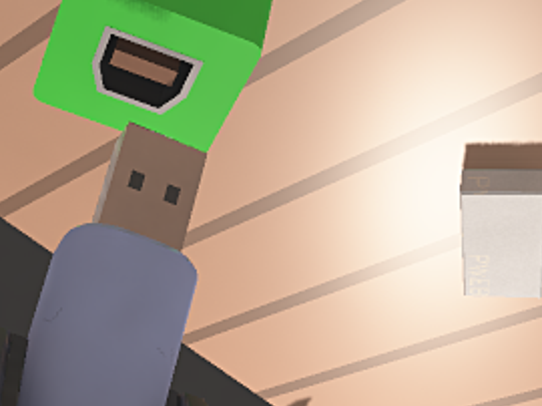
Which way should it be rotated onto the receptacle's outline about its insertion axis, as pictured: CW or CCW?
CCW
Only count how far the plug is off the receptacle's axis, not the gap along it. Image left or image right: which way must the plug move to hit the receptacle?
Image left
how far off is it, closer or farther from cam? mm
farther, 2 mm
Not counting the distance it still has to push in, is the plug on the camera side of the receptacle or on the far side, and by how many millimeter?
On the far side, 2 mm.
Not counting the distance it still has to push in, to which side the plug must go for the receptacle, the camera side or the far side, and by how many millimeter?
To the camera side, 2 mm.
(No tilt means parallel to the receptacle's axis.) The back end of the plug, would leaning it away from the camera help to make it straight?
No
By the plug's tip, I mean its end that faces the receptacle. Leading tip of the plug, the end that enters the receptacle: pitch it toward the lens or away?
Away
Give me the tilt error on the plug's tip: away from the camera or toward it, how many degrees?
Toward the camera, 7.5°
